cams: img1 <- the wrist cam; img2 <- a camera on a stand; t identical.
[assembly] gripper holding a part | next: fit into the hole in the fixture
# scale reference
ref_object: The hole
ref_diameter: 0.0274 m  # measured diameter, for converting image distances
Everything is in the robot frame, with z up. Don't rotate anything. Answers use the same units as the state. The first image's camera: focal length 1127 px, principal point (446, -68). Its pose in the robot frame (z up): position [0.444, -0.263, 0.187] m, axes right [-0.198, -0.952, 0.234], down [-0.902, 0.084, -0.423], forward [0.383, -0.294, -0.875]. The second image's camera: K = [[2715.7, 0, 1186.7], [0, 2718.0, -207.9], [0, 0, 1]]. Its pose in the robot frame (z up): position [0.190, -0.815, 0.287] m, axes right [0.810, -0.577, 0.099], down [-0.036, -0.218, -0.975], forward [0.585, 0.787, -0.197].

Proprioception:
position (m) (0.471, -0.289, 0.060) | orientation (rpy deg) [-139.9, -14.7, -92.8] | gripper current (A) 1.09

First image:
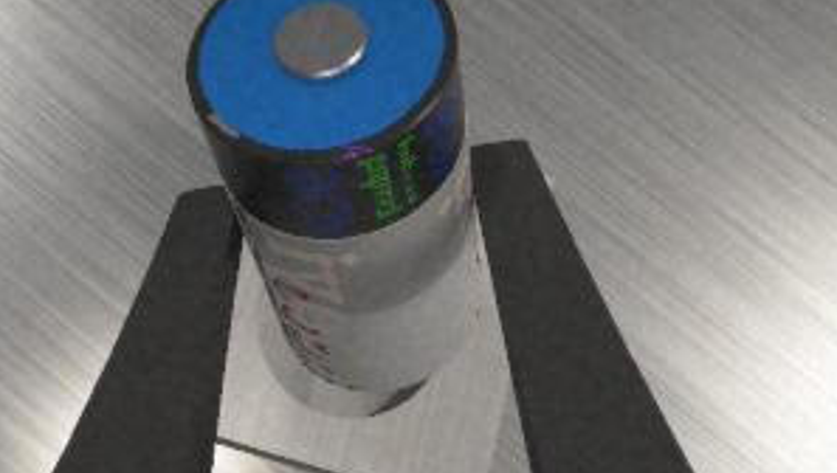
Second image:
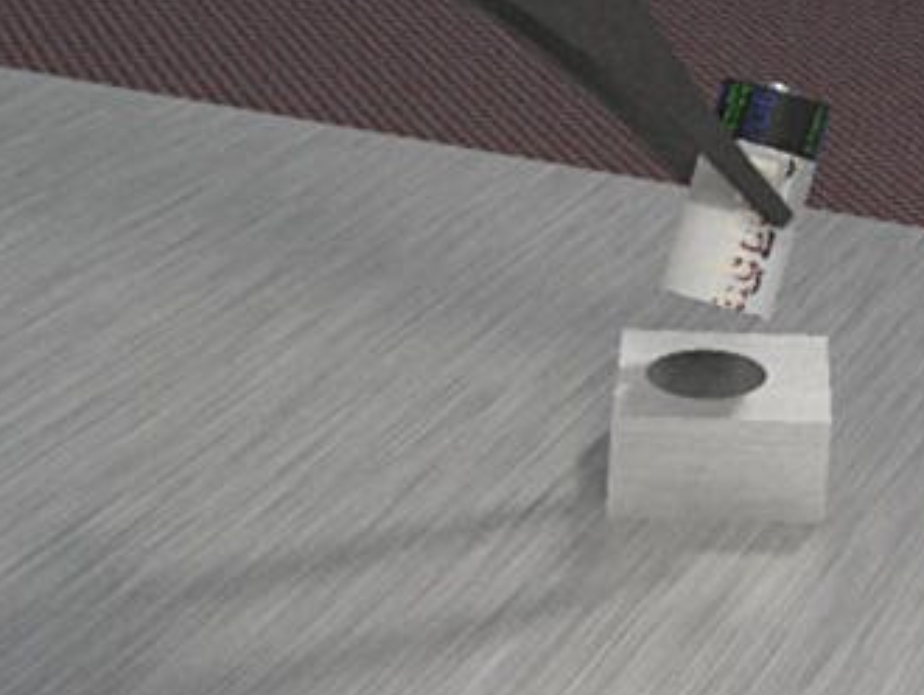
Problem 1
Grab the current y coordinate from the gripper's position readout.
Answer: -0.289 m
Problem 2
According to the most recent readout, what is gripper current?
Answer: 1.09 A
